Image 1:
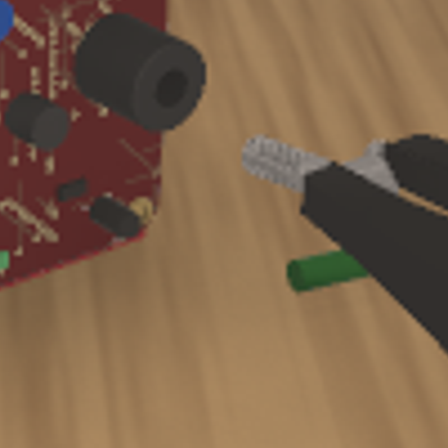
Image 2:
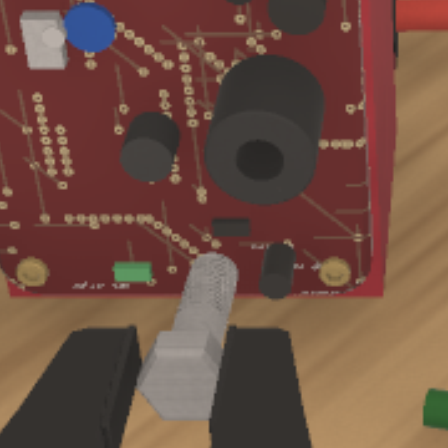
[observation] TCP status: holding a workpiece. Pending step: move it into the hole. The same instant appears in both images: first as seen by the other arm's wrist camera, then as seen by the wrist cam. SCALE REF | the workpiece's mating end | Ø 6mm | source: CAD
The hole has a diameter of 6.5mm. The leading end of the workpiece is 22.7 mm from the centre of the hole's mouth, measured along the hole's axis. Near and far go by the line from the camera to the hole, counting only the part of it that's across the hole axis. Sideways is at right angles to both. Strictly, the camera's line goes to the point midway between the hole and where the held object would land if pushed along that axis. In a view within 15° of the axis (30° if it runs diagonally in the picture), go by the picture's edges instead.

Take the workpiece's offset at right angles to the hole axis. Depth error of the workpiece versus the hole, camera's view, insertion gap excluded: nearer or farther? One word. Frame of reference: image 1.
nearer

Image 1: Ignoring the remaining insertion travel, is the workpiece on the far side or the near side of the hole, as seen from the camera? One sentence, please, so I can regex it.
It is on the near side.

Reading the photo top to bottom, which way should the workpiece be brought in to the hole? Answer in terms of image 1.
Toward the top

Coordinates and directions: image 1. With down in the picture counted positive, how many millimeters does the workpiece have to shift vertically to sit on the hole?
-2.9 mm

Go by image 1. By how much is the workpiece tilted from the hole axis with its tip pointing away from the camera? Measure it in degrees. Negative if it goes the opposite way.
3

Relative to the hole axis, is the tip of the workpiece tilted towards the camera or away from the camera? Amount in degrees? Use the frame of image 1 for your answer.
away, 3°

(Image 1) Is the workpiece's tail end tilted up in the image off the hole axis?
yes

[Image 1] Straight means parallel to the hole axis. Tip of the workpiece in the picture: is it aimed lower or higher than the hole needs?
lower

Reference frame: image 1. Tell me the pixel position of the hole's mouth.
(171, 88)

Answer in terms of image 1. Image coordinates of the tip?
(255, 154)

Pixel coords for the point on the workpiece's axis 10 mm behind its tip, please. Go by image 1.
(302, 171)

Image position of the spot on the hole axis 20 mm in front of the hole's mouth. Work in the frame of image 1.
(259, 133)

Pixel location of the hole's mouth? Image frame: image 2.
(259, 160)

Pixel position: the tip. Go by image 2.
(214, 272)

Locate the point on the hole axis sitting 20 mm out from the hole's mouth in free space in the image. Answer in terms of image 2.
(241, 250)

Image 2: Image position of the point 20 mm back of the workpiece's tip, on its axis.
(189, 365)

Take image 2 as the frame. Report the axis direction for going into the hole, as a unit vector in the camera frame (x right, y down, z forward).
[0.00, -0.60, 0.80]

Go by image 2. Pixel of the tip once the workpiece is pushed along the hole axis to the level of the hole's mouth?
(237, 169)

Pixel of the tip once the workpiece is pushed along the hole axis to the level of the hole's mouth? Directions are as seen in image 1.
(155, 101)
